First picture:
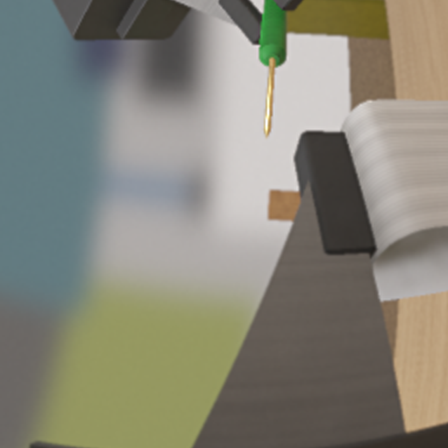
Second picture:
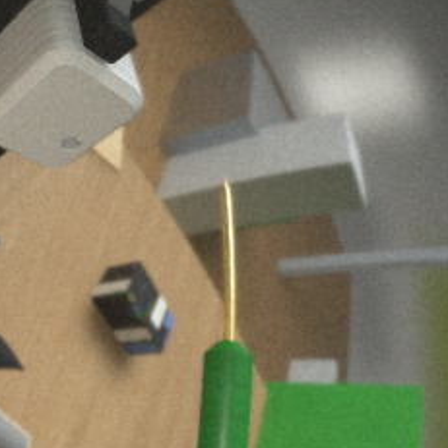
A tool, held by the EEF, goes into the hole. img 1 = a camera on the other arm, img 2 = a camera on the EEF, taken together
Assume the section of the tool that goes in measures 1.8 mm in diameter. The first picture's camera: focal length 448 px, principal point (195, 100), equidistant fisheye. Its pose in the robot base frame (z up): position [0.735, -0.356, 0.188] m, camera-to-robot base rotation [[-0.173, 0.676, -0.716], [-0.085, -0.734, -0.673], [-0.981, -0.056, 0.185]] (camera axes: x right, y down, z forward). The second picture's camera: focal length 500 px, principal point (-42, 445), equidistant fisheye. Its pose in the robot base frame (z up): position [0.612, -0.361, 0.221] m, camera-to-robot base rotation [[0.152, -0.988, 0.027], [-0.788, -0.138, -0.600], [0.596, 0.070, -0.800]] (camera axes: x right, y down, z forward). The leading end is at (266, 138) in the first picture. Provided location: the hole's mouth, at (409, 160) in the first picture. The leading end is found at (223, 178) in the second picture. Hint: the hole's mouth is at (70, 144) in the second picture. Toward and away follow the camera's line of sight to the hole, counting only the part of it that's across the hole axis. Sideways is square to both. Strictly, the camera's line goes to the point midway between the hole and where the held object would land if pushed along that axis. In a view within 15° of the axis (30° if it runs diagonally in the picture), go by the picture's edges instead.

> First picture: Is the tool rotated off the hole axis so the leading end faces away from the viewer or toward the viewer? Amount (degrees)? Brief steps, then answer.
Leading end at (266, 138)
50 mm back along its center line: (274, 24)
If it were straight, that would be at (244, 19)
The difference has a component of 12.5 px away from the viewer
At about 2.67 px/mm, that's 12.5 / 2.67 = 4.7 mm
Its back end leans asin(4.7 / 50) = 5° that way, so its leading end points toward the viewer
So: 5° toward

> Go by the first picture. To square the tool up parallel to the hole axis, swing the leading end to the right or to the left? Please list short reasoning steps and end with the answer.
Leading end at (266, 138)
50 mm back along its center line: (274, 24)
If it were straight, that would be at (244, 19)
The difference has a component of 25.9 px to the right
At about 3.17 px/mm, that's 25.9 / 3.17 = 8.2 mm
Its back end leans asin(8.2 / 50) = 9° that way, so its leading end points to the left
So: Right
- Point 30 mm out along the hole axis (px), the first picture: (367, 64)
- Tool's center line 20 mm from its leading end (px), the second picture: (229, 281)
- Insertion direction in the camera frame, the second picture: [0.04, -0.98, 0.18]
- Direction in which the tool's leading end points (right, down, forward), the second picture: [0.12, -0.99, 0.01]
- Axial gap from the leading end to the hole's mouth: 17.5 mm
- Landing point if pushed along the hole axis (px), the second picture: (202, 113)
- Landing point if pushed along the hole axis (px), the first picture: (276, 201)

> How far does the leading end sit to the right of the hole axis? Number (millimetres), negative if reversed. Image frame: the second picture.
27.7
